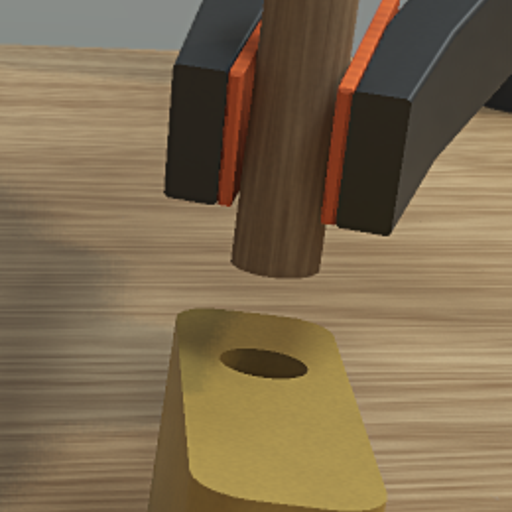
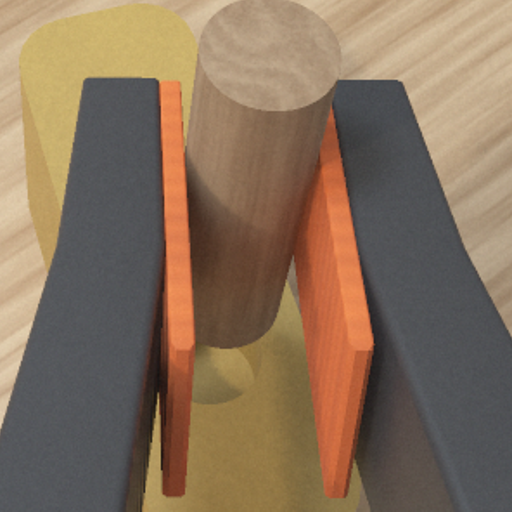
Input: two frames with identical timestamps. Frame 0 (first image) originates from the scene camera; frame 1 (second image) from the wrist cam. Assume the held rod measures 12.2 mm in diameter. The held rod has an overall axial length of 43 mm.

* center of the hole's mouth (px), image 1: (263, 363)
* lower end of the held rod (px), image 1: (274, 264)
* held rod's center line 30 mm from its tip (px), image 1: (304, 49)
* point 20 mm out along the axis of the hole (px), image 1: (286, 227)
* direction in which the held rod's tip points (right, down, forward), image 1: [-0.05, 0.92, 0.40]
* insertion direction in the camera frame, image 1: [-0.08, 0.92, 0.37]
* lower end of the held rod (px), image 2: (222, 296)
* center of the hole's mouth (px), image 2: (207, 352)
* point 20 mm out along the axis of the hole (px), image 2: (219, 272)
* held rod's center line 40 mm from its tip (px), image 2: (266, 74)
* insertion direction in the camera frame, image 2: [-0.02, 0.59, 0.81]
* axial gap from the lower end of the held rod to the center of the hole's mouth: 14 mm
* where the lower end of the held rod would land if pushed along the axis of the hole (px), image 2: (213, 353)
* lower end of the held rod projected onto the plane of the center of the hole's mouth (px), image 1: (258, 362)

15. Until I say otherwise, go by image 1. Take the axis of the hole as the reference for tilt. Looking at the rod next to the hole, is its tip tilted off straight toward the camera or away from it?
Its tip is tilted off away from the camera.

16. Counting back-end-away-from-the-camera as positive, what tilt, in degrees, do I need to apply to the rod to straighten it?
2 degrees

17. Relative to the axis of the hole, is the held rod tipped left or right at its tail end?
left

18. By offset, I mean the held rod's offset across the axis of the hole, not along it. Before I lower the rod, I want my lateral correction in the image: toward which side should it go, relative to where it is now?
The right.

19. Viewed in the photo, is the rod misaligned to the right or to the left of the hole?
Left
